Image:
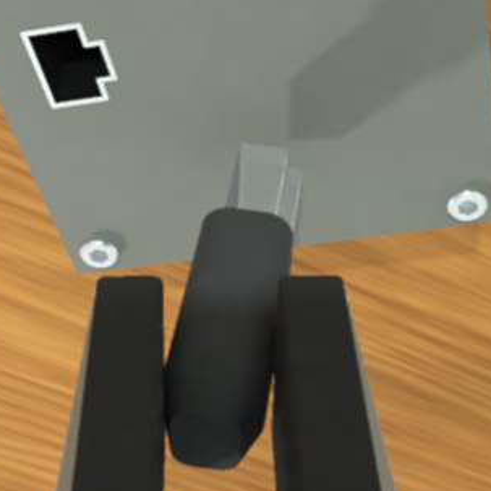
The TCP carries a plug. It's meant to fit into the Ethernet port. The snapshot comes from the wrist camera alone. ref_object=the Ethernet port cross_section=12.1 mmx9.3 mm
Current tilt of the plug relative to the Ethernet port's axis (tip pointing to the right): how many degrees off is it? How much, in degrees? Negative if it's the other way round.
7
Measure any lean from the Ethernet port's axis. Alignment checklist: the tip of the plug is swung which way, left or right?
right
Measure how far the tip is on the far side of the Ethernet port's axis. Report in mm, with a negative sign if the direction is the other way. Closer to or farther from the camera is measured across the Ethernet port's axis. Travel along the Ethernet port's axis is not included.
9.4
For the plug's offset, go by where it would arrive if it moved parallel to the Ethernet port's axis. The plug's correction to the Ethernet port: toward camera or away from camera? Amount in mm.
Toward camera, 9.4 mm.
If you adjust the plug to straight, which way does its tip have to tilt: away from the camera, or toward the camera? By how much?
Toward the camera, 2 degrees
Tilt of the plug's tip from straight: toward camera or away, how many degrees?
Away, 2°
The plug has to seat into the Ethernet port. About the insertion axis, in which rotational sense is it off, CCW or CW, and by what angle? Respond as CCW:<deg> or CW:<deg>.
CW:14
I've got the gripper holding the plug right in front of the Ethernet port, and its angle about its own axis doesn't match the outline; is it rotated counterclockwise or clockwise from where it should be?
It's rotated 14° clockwise from where it should be.
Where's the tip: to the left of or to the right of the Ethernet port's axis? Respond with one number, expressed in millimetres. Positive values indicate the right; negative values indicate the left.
29.2
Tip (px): (262, 175)
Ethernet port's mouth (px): (65, 66)
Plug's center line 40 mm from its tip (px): (216, 392)
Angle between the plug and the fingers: 14°
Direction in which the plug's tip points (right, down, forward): [0.13, -0.66, 0.74]
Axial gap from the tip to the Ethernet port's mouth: 7.3 mm
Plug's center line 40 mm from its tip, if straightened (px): (257, 404)
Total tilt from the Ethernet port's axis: 7°
